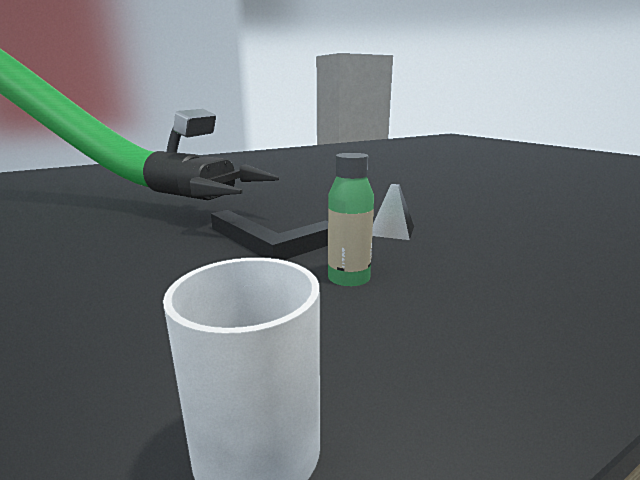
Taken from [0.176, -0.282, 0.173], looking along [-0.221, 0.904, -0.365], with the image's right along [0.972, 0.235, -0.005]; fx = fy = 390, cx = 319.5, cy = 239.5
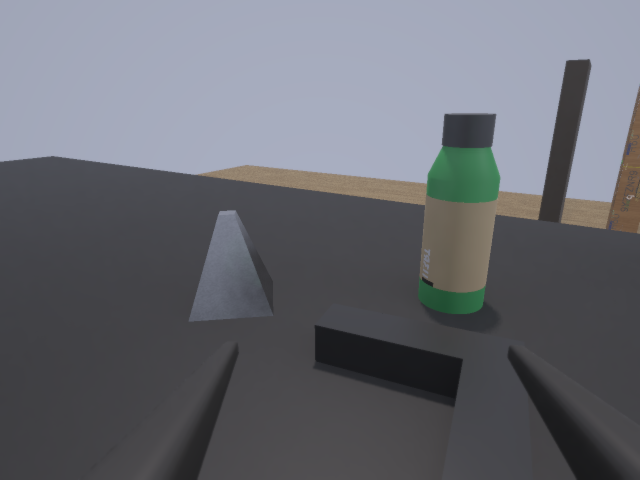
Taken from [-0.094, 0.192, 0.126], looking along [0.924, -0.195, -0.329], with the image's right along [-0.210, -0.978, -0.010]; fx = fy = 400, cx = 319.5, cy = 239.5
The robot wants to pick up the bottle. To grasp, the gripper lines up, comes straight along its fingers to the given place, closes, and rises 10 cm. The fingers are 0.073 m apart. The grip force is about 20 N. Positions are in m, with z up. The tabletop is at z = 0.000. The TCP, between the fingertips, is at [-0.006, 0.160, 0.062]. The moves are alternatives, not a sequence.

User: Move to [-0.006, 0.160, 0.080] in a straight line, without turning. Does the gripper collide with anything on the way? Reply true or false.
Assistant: false

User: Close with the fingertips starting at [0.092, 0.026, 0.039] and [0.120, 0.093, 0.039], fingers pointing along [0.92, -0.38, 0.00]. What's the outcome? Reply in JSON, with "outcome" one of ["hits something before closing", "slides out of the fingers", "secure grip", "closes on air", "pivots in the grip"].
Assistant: {"outcome": "hits something before closing"}

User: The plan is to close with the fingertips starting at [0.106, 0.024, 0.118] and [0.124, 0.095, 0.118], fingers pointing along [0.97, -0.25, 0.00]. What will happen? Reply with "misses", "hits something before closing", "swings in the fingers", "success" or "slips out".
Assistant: slips out

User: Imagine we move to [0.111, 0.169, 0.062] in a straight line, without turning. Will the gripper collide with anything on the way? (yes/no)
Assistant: no

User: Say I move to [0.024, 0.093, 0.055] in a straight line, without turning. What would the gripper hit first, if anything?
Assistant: Nothing
